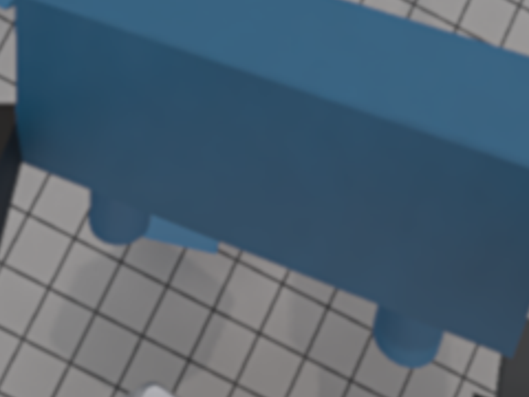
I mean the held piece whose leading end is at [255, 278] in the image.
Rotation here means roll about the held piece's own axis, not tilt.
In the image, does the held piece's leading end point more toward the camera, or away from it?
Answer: Away

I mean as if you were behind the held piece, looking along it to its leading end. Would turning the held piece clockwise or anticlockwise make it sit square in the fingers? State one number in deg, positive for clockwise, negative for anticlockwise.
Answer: -19
